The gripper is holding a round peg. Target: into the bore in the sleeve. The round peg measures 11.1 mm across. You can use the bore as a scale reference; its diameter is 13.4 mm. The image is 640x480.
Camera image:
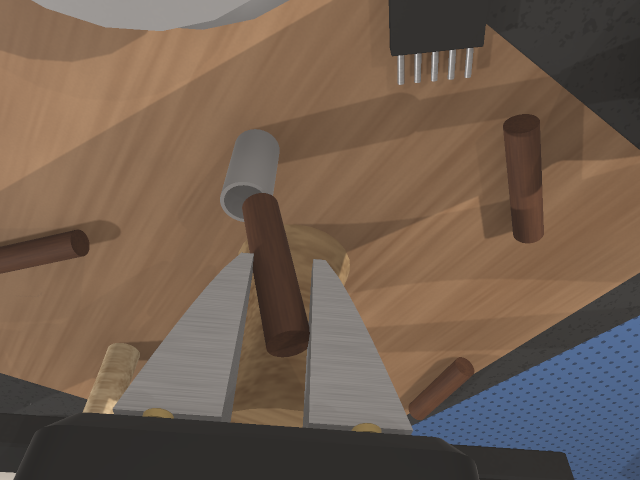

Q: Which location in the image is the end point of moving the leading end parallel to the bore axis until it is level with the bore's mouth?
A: (260, 203)
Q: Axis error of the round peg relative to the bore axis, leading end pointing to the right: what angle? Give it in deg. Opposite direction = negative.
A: -14.3
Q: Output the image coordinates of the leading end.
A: (260, 207)
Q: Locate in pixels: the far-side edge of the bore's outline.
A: (242, 218)
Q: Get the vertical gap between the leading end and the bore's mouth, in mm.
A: 2 mm
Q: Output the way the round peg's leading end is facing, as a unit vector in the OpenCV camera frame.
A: [-0.22, -0.70, 0.68]
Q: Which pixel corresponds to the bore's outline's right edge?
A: (267, 207)
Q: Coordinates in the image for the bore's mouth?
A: (245, 202)
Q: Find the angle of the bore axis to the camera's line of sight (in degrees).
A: 39.3 degrees
